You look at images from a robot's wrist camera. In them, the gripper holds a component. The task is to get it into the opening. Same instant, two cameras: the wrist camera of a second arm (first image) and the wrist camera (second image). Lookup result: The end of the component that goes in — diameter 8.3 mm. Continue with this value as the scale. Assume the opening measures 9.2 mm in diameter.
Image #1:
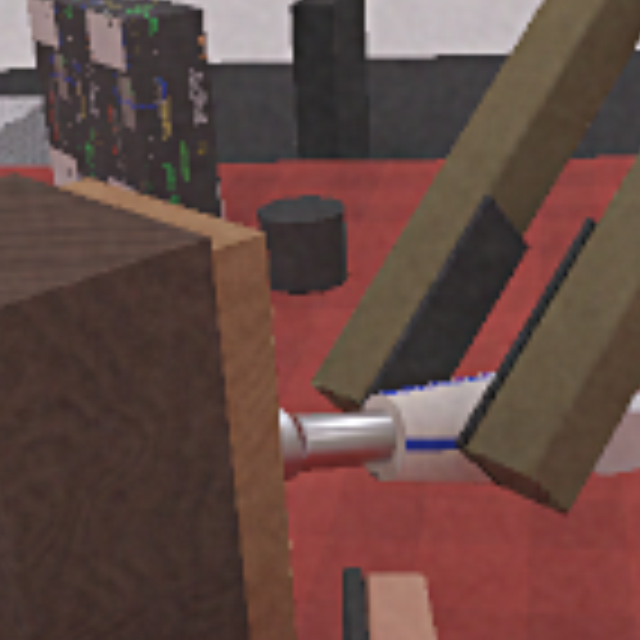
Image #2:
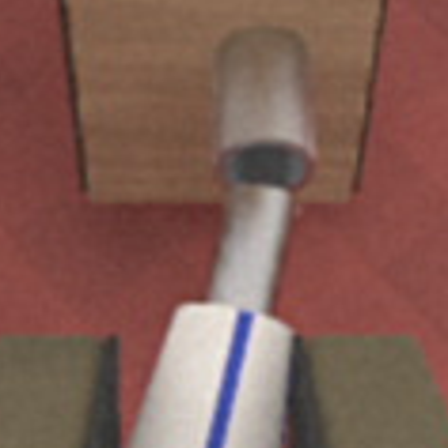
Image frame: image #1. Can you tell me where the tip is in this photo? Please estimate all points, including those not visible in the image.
(293, 443)
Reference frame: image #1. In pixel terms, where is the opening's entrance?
(276, 441)
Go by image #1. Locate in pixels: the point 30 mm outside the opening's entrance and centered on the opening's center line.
(420, 374)
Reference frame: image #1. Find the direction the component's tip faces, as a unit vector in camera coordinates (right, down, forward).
[-0.87, 0.06, -0.48]
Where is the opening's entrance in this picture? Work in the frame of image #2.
(264, 169)
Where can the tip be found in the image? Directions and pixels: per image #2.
(264, 199)
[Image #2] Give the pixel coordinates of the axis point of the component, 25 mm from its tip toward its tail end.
(216, 407)
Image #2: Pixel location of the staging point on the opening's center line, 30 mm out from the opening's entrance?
(269, 403)
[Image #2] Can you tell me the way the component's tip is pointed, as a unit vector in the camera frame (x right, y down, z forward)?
[0.22, -0.94, 0.27]
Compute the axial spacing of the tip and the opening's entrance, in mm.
3.0 mm
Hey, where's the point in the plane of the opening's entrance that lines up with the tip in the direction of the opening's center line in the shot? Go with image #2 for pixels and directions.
(263, 177)
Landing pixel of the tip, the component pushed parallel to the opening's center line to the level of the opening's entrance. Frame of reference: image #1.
(277, 451)
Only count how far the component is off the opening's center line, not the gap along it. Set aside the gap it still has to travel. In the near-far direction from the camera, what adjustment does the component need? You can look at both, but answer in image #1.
Move it nearer the camera.
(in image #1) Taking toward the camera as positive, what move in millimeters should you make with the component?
0.9 mm
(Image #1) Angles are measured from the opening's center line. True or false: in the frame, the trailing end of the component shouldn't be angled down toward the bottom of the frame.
True
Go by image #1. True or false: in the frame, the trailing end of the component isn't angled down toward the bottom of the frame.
False
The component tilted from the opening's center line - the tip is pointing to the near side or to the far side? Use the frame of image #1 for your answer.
Far side
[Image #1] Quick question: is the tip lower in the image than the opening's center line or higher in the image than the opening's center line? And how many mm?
Lower, 1.3 mm
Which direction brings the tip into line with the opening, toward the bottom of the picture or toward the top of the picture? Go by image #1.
Up
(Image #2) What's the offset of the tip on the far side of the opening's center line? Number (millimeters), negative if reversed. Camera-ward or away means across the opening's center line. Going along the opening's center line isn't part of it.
1.6
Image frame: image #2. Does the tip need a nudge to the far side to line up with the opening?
No
